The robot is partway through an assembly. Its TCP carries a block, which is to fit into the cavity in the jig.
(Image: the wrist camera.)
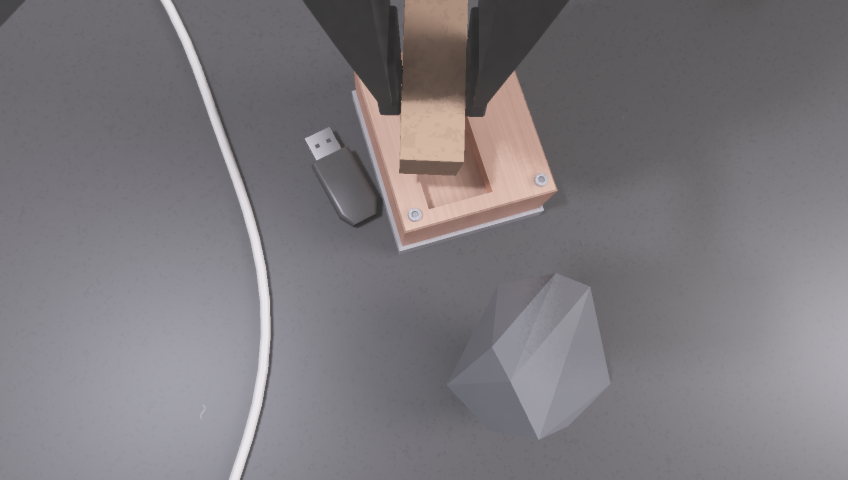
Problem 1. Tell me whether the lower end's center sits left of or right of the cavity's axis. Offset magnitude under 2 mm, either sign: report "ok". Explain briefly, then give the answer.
Lower end at (429, 99), cavity at (437, 129)
Gap along the axis ≈ 19.4 mm
Pushed straight in, it lands at (425, 122)
Its miss has a component of 13.5 px left
Scale that way ≈ 2.58 px/mm
Offset = 13.5 / 2.58 = 5.2 mm
So: Left
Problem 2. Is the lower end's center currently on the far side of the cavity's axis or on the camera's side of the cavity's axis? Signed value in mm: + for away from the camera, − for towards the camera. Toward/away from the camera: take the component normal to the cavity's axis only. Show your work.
Lower end at (429, 99), cavity at (437, 129)
Gap along the axis ≈ 19.4 mm
Pushed straight in, it lands at (425, 122)
Its miss has a component of 4.0 px away from the camera
Scale that way ≈ 2.41 px/mm
Offset = 4.0 / 2.41 = 1.7 mm
So: 1.7
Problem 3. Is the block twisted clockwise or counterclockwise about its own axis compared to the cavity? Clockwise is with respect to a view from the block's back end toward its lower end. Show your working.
Across its lower end, its midline runs from (401, 97) to (457, 100)
Matched to the cavity, that would run from (402, 106) to (456, 92)
So it's rolled about 18° clockwise
So: Clockwise
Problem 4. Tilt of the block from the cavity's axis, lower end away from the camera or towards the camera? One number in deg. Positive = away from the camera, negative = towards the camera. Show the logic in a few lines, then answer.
If it were straight, the block would be seen about 27° from end-on
It's seen about 19° from end-on
Its back end leans 27 - 19 = 8° towards the camera, so its lower end points away from the camera
So: 8
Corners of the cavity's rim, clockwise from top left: (384, 68), (446, 54), (492, 191), (428, 209)
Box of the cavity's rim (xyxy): [384, 54, 492, 209]
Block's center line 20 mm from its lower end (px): (433, 77)
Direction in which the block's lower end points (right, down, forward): [-0.07, 0.05, 1.00]
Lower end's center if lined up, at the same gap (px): (443, 106)
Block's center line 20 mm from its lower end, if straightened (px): (434, 69)
